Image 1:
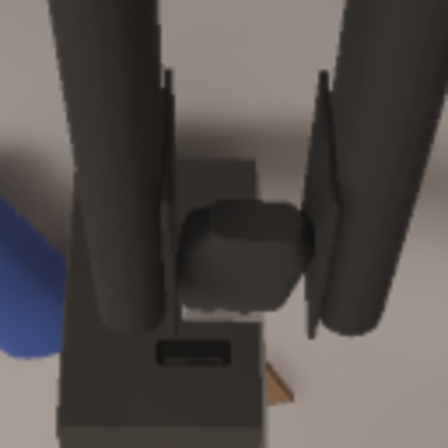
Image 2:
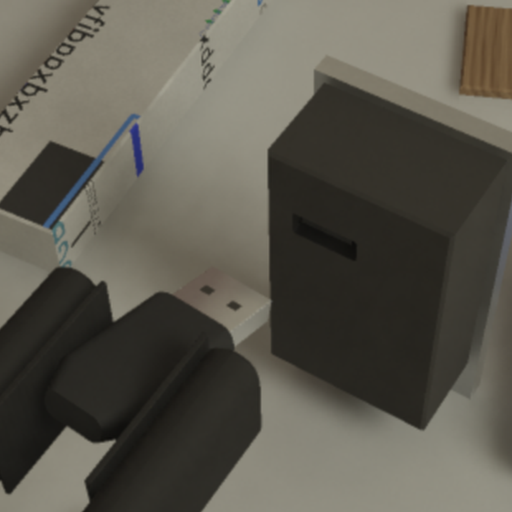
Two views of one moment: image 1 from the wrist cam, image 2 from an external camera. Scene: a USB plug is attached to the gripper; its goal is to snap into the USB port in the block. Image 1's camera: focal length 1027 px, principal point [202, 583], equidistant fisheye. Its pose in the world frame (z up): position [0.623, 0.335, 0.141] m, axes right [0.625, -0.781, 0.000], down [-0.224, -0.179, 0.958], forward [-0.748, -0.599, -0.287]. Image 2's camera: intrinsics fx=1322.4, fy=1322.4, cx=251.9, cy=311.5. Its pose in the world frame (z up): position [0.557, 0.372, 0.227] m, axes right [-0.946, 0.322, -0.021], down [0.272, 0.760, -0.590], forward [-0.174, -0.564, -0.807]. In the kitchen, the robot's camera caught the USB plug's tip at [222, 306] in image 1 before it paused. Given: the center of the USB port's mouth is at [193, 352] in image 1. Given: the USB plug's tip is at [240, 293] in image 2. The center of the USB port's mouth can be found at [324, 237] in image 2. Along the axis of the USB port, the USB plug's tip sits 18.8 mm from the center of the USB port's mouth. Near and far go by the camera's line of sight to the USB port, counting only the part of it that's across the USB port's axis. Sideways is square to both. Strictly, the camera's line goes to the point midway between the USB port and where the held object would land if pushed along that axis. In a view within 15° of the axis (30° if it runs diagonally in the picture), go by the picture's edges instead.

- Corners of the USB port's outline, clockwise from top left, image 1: [156, 339], [230, 339], [231, 365], [155, 365]
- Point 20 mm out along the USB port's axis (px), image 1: [192, 288]
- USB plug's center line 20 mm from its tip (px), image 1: [237, 269]
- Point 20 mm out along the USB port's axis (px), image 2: [260, 319]
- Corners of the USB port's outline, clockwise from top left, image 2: [292, 212], [357, 243], [356, 262], [291, 231]
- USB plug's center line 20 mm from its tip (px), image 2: [161, 351]
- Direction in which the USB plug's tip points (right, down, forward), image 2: [0.58, -0.45, 0.68]
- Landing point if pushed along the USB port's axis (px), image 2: [301, 216]
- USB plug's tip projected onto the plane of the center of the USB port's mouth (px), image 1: [220, 366]
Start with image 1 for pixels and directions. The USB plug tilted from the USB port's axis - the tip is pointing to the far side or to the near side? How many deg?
17° to the far side
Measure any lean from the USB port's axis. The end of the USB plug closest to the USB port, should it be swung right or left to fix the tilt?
It should be swung right.
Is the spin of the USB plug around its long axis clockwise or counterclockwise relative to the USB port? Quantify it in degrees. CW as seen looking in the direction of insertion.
0°
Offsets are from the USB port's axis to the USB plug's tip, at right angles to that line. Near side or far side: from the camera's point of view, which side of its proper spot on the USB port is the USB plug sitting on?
Near side
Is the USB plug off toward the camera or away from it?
toward
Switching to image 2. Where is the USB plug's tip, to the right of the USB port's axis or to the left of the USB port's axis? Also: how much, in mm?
5 mm left
